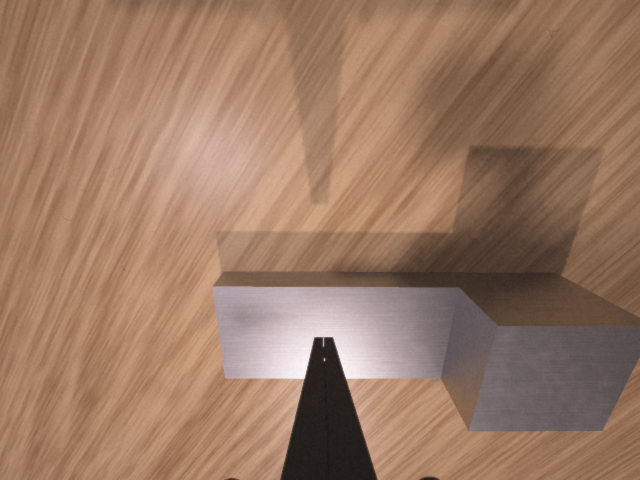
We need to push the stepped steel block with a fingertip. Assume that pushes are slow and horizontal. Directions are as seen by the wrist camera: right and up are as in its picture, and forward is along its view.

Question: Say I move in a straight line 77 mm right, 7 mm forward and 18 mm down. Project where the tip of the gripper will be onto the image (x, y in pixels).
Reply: (516, 379)

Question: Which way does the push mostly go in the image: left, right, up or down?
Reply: right

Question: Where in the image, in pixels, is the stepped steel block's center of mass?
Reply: (436, 336)

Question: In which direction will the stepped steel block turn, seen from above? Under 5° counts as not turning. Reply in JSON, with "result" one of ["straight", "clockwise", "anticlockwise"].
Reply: {"result": "straight"}

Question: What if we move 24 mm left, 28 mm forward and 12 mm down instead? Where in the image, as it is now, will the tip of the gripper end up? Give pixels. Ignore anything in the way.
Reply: (271, 344)
